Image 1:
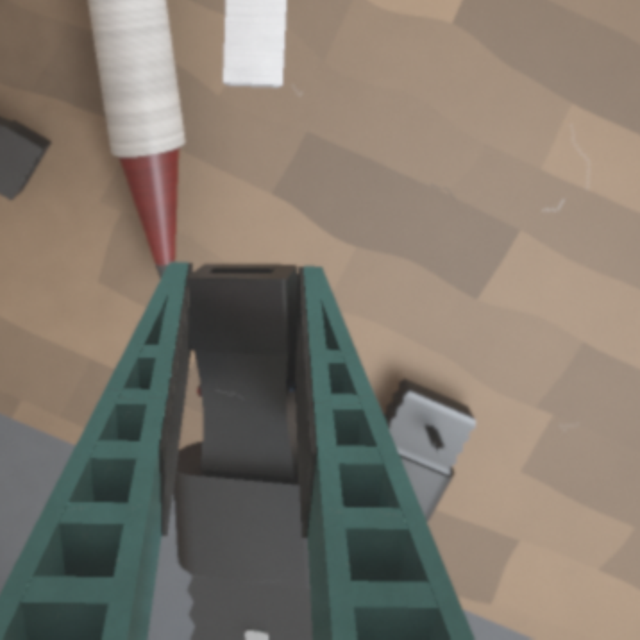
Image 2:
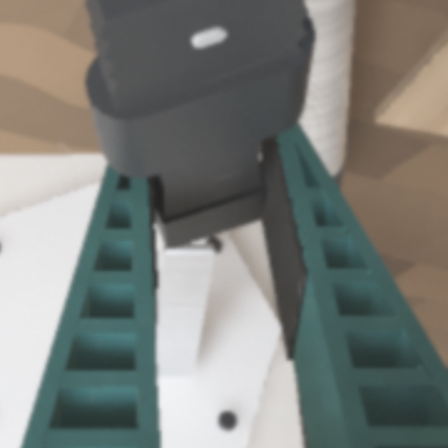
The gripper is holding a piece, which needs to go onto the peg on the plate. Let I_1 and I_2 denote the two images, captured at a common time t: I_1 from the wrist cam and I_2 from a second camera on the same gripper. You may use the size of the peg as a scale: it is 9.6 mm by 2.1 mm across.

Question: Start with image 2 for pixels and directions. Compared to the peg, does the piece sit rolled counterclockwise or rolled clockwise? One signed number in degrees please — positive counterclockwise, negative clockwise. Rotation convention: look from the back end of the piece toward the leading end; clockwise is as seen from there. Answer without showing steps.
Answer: 16
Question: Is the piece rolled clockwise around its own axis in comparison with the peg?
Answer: No
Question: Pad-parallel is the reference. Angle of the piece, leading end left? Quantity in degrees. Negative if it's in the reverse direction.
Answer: -6
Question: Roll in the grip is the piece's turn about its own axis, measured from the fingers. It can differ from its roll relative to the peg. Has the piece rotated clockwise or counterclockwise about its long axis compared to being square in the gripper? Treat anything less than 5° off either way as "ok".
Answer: Counterclockwise
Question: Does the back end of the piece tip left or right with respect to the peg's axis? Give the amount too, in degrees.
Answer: Left, 4°
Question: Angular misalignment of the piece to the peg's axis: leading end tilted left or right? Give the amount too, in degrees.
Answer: Right, 4°
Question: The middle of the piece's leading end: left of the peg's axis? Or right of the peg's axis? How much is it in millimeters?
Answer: Right, 2.1 mm
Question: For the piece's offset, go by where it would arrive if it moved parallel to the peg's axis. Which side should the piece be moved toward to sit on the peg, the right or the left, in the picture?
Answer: left
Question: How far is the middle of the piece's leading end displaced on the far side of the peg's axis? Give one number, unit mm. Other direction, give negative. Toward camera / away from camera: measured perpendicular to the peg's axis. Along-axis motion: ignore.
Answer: -8.7
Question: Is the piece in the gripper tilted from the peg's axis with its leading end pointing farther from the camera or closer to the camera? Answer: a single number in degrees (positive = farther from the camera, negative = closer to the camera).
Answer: 9
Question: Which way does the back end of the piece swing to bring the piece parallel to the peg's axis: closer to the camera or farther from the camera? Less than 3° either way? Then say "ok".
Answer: Farther
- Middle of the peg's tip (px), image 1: [252, 85]
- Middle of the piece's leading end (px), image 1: [241, 270]
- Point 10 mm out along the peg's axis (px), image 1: [250, 144]
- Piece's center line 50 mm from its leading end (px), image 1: [260, 586]
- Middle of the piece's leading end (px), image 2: [206, 211]
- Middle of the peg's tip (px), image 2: [189, 247]
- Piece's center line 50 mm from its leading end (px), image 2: [199, 35]
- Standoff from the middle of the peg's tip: 28.3 mm
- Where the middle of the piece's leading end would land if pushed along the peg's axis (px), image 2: [194, 290]
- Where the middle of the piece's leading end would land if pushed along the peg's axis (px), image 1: [249, 93]
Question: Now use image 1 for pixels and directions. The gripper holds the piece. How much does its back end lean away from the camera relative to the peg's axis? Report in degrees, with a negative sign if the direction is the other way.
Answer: -8
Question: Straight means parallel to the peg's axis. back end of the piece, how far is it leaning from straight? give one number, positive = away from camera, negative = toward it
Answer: -8°
